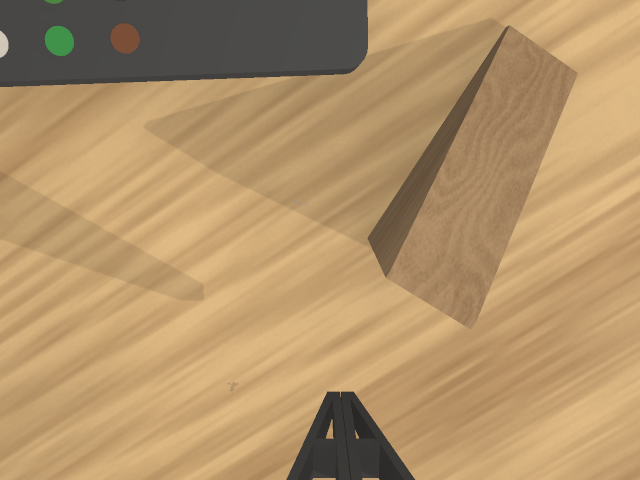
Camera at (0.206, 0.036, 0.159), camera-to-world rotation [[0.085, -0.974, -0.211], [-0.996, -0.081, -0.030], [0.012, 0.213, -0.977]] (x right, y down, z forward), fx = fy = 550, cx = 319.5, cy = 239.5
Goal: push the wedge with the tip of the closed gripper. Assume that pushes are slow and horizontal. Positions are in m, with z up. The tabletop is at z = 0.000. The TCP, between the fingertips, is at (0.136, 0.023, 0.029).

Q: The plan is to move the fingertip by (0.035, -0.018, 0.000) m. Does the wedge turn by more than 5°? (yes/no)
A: no
